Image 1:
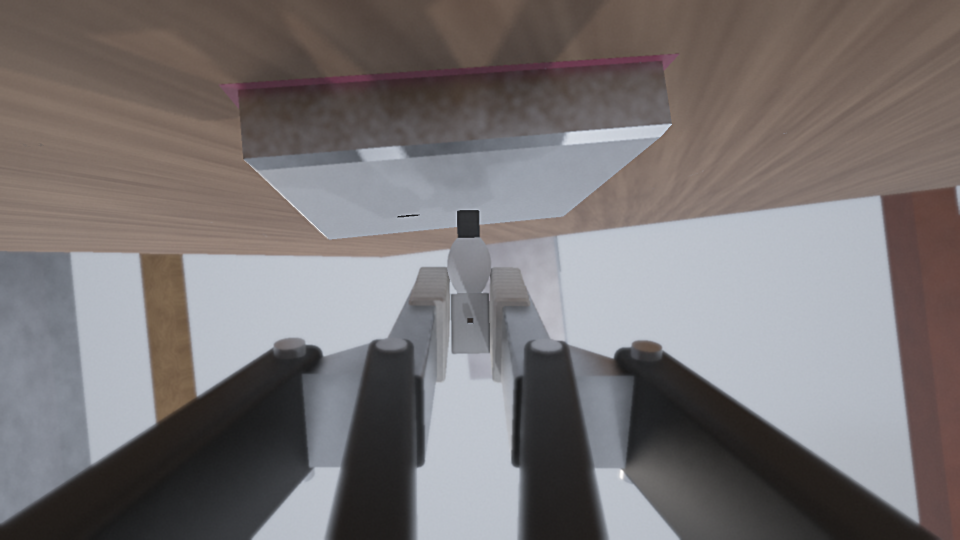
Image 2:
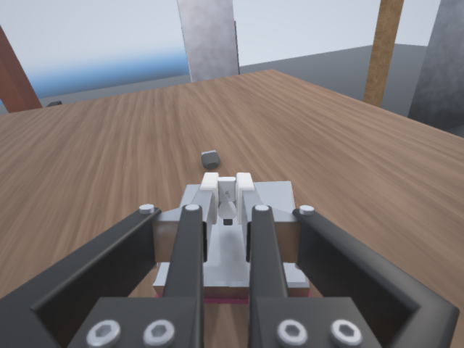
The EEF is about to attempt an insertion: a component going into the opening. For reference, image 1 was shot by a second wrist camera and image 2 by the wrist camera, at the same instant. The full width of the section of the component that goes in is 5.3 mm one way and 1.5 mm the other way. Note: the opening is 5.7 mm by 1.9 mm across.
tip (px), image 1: (468, 210)
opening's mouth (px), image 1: (408, 215)
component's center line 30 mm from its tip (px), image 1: (470, 339)
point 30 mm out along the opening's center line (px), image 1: (420, 329)
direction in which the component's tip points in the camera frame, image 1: [-0.02, -0.99, 0.10]
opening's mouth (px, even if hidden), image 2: (253, 206)
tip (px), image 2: (227, 224)
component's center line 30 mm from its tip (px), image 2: (226, 183)
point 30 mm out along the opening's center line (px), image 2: (250, 167)
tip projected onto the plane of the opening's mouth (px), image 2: (228, 228)
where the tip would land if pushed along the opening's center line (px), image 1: (466, 194)
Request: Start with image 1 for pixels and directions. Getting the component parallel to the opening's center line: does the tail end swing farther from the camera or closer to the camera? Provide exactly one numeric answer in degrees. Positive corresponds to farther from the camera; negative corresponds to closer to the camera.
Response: 0
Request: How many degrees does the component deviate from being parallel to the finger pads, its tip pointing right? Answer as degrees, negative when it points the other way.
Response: -2
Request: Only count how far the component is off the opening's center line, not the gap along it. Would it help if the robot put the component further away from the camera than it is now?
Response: Yes
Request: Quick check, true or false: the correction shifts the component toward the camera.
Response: False
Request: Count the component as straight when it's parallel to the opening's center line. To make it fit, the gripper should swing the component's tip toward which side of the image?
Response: Left
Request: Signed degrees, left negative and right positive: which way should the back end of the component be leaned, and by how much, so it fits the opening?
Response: +6°
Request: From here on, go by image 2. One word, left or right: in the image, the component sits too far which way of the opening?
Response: left
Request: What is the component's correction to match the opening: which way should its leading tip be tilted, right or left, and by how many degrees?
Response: Right, 5 degrees
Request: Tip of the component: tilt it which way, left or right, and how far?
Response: 5° to the right
